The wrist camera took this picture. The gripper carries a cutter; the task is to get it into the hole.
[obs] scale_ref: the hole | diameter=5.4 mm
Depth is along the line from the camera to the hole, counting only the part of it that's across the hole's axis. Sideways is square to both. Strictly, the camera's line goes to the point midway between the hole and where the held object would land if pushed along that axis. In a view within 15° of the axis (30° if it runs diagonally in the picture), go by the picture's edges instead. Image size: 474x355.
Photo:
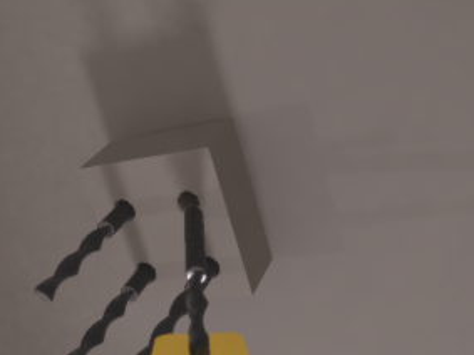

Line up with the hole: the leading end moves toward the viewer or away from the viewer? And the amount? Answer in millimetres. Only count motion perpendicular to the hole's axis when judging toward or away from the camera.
0.4 mm toward
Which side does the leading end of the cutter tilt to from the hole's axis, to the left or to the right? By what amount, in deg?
20 degrees left
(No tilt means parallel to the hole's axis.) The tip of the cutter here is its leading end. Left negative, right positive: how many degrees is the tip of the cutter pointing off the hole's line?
-20°
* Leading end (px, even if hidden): (193, 214)
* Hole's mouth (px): (187, 202)
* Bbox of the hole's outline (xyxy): [176, 191, 198, 212]
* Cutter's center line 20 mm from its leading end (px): (195, 264)
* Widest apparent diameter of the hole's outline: 23 px
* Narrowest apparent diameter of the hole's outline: 19 px
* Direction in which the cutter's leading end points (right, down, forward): [0.03, -0.55, 0.84]
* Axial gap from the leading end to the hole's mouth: 1.7 mm
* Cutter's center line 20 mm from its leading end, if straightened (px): (161, 255)
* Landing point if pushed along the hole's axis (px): (196, 211)
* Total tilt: 22 degrees
